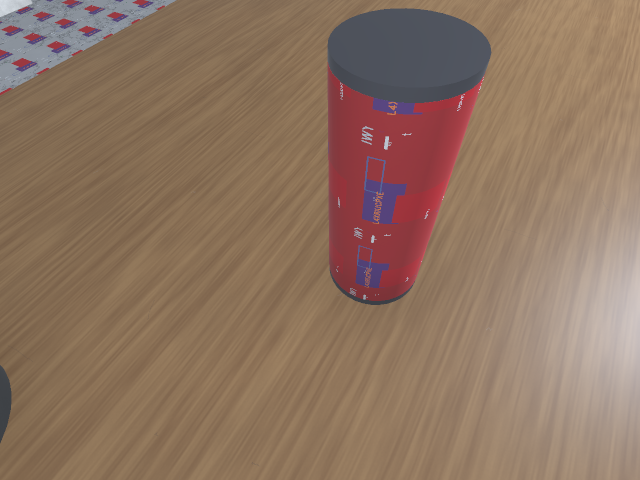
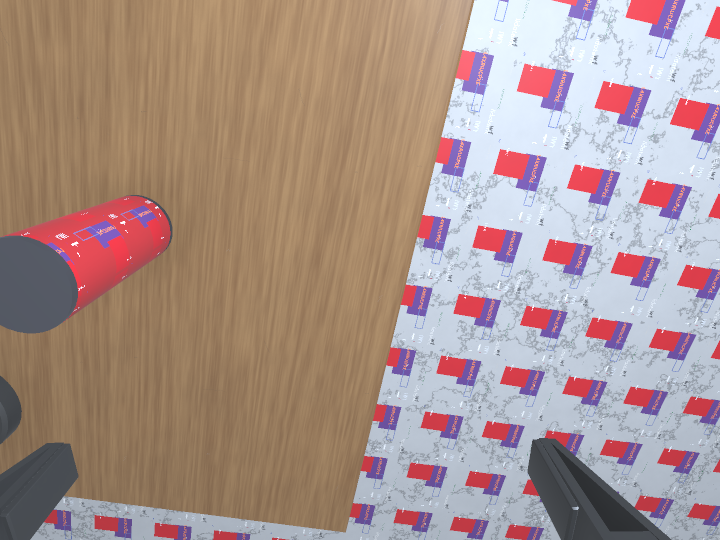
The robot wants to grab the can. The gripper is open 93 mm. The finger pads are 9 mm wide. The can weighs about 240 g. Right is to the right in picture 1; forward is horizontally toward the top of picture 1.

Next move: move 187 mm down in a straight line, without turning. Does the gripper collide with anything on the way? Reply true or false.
false
